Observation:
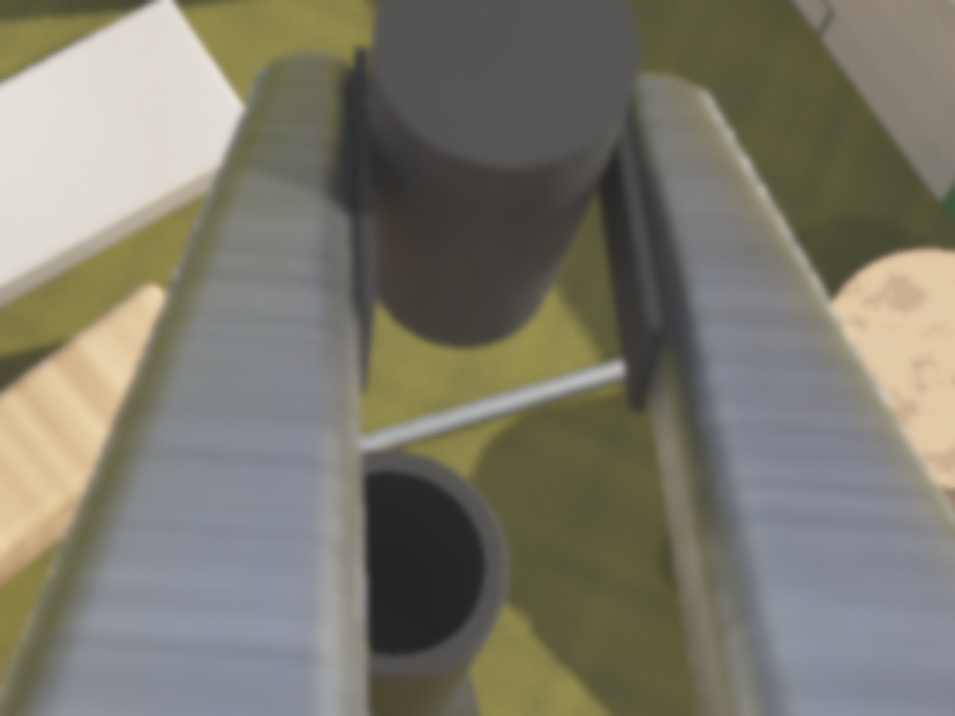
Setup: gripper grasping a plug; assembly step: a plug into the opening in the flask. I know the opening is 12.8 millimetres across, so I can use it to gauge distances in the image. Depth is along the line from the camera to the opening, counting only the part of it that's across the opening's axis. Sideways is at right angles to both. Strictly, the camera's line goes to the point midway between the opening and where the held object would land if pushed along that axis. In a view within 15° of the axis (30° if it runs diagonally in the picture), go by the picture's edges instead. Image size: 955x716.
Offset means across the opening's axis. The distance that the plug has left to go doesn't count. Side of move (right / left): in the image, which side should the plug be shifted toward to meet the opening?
Right

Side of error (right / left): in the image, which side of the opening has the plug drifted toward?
Left

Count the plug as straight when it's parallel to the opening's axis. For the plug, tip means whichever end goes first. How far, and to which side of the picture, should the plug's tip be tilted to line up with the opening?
3° to the left

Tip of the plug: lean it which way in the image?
Left

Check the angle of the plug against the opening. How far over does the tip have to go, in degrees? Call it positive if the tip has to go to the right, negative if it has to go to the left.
-3°

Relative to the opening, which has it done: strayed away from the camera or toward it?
away
